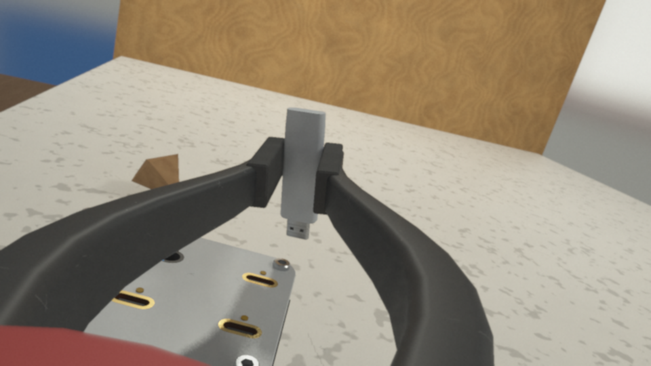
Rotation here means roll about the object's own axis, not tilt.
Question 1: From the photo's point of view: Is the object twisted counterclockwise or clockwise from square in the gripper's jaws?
clockwise
